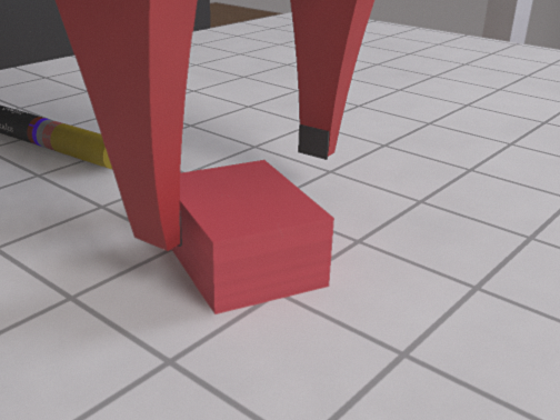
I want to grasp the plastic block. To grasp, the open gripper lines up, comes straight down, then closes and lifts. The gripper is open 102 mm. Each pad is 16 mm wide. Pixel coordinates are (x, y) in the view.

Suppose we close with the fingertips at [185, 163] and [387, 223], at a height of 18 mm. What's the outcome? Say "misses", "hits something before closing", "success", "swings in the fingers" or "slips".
slips
